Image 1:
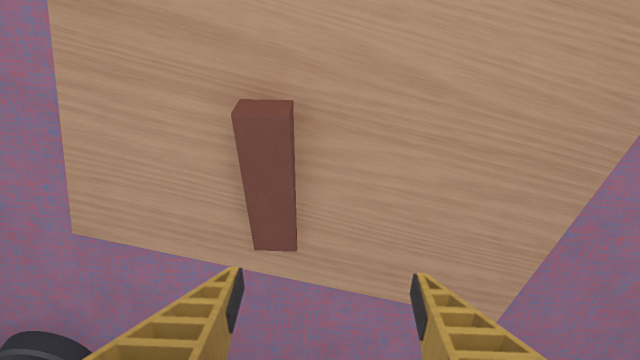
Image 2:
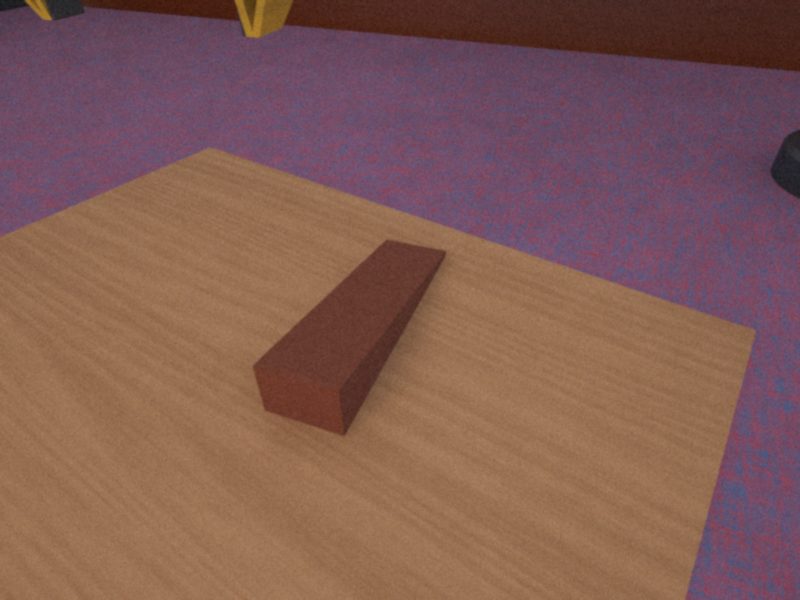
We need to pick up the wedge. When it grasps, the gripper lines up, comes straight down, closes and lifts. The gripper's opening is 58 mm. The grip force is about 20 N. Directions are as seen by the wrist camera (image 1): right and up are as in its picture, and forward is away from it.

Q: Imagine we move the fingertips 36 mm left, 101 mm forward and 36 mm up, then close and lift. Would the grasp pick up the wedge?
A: Yes
